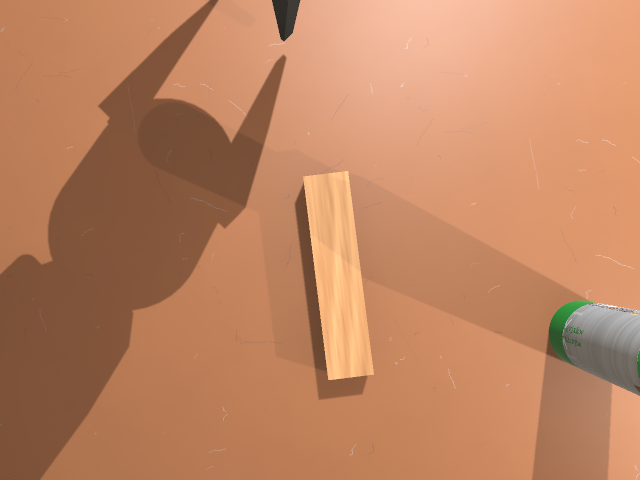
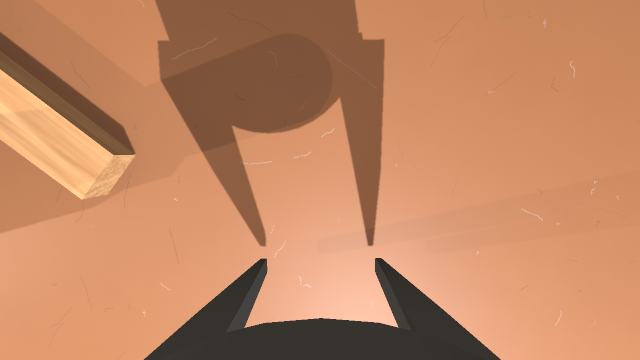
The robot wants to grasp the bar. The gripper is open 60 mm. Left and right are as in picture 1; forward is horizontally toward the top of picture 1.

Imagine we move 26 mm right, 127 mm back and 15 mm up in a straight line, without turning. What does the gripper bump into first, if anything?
Nothing
